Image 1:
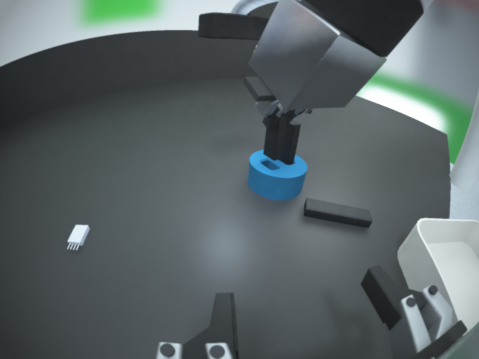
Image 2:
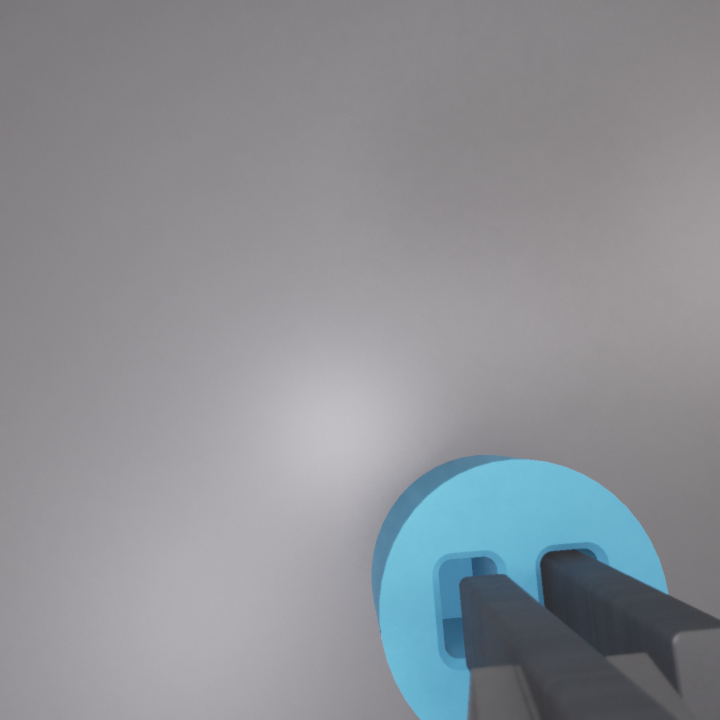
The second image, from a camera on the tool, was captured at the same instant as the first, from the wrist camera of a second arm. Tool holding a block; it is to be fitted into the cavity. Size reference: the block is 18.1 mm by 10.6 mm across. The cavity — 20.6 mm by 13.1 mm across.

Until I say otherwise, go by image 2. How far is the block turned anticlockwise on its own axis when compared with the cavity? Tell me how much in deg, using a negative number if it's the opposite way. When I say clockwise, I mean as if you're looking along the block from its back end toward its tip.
0
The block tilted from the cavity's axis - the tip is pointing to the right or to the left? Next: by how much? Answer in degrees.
0 deg
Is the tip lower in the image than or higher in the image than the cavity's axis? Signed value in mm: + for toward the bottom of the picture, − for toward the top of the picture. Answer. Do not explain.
0
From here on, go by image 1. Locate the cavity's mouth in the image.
(270, 163)
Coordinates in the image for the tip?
(271, 156)
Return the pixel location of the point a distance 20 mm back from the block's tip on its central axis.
(274, 138)
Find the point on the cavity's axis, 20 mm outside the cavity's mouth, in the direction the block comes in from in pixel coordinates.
(272, 146)
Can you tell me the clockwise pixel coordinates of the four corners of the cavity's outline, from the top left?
(259, 161), (268, 158), (281, 166), (272, 169)
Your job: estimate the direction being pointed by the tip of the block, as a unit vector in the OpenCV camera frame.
[-0.05, 0.83, 0.55]
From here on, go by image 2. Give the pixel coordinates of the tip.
(488, 622)
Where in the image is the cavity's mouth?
(473, 609)
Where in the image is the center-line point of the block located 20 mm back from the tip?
(522, 664)
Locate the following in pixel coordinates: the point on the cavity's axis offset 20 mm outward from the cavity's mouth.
(501, 645)
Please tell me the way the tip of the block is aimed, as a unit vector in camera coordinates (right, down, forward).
[-0.04, 0.14, 0.99]
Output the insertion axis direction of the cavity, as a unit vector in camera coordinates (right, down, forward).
[-0.04, 0.14, 0.99]
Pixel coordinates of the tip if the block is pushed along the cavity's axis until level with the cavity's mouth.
(477, 608)
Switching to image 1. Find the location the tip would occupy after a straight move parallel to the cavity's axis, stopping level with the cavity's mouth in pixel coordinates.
(270, 163)
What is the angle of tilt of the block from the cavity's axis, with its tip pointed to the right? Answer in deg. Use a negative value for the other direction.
0
